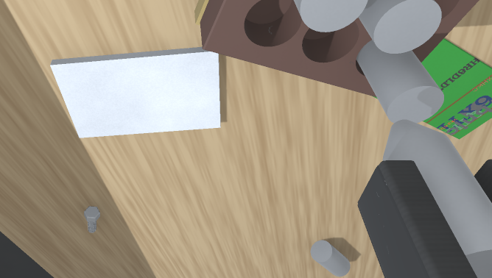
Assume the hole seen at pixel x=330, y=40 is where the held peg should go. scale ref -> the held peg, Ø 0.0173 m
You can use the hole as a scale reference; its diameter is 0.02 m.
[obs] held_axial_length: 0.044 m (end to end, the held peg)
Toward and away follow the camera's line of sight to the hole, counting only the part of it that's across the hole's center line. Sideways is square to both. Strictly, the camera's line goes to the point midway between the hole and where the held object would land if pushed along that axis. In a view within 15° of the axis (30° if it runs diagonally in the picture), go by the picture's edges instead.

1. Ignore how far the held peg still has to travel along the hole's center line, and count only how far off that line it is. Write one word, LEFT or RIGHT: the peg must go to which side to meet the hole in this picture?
LEFT
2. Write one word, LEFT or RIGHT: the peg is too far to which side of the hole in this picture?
RIGHT
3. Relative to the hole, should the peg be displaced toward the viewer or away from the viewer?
Toward the viewer
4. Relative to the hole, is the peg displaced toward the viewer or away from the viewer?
Away from the viewer
